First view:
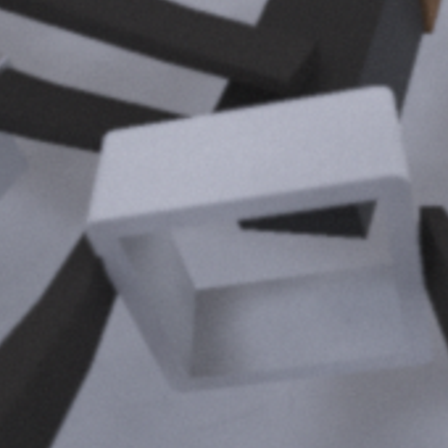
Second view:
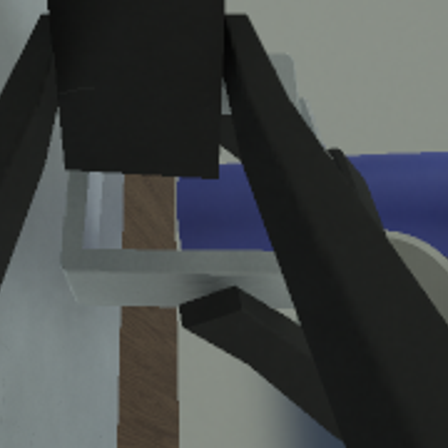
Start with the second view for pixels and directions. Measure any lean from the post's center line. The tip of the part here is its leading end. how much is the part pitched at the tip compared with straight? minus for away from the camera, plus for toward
+18°
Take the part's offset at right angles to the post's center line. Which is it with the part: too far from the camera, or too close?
Too far from the camera, 2 mm.
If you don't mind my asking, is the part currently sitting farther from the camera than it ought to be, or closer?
farther
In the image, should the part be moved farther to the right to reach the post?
No
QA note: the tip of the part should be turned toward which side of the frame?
Right
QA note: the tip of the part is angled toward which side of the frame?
Left
